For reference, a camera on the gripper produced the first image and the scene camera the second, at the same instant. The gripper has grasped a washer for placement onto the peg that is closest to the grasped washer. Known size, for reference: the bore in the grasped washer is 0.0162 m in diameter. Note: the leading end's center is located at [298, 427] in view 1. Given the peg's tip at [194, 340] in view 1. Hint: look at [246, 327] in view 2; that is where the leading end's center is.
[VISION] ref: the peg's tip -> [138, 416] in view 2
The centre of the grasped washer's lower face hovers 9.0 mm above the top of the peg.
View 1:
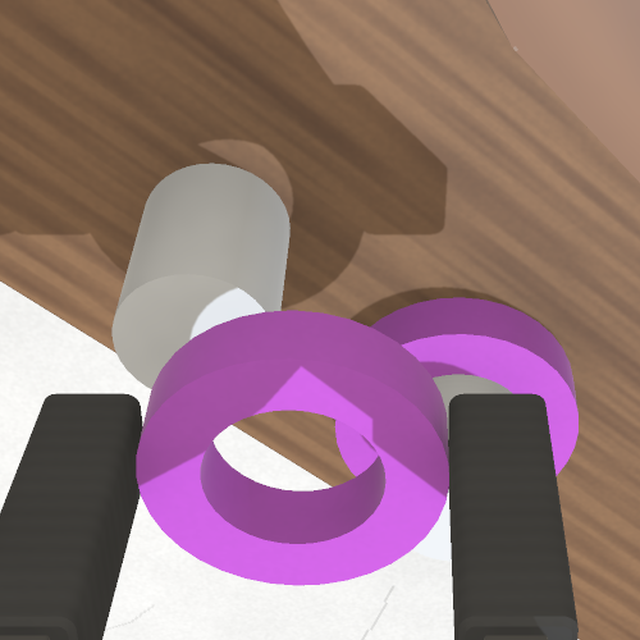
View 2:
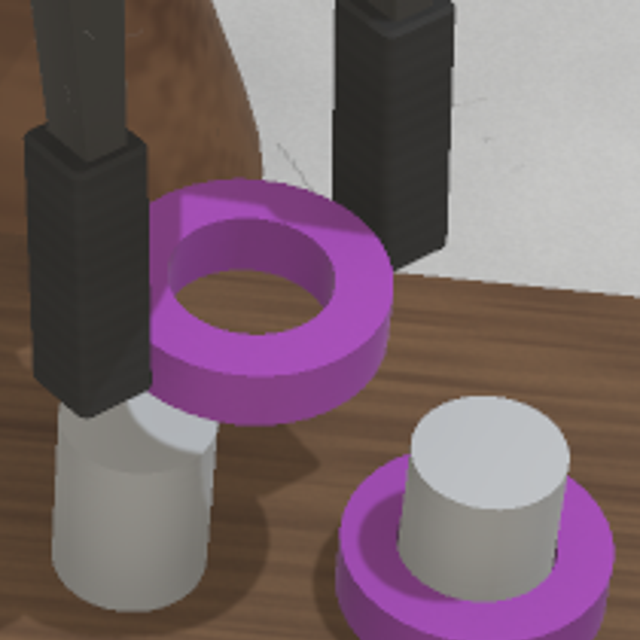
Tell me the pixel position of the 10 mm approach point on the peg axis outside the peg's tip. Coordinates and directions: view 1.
[180, 410]
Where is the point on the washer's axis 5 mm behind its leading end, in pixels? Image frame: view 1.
[294, 465]
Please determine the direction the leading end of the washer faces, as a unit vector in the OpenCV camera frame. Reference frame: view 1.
[0.00, -0.60, 0.80]
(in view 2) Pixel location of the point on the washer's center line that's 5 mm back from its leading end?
[250, 289]
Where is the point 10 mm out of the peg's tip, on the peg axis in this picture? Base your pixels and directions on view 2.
[143, 342]
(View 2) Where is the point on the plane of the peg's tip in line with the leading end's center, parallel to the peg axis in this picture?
[240, 393]
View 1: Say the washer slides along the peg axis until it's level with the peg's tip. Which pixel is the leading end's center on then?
[304, 364]
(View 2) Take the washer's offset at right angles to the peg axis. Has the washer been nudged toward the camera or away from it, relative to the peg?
Away from it
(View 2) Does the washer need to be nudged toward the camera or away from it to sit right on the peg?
Toward it
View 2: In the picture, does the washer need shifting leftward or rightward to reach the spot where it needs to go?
It needs shifting leftward.
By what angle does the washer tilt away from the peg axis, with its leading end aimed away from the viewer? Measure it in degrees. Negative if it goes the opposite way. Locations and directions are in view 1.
0
